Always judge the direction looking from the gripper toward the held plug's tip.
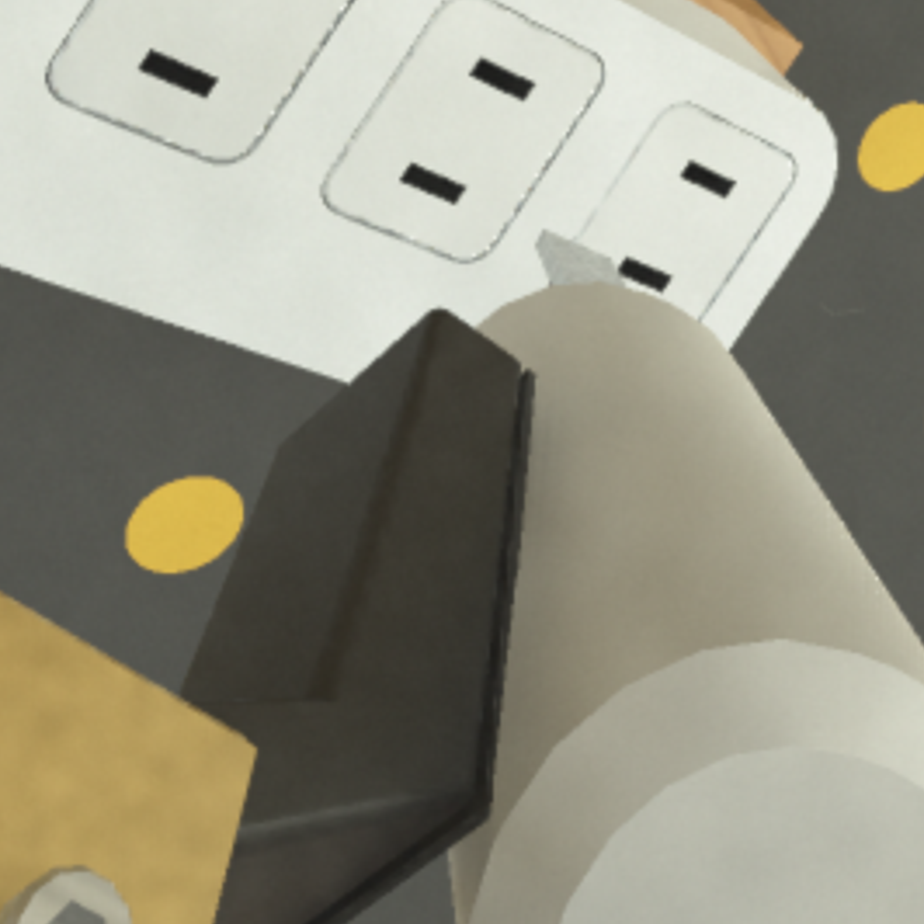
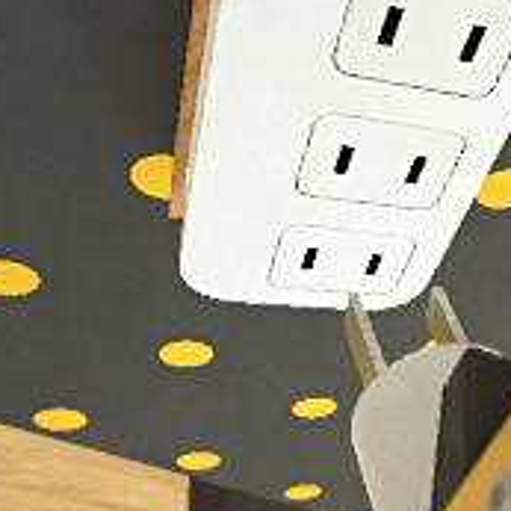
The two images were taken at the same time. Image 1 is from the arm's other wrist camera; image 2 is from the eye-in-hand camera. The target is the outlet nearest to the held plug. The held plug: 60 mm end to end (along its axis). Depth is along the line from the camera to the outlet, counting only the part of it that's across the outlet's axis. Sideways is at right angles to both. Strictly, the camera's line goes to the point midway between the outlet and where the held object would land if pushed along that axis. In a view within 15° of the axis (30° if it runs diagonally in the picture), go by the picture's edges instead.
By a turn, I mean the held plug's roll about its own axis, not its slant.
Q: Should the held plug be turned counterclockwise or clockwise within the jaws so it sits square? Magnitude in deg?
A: Clockwise, 13°
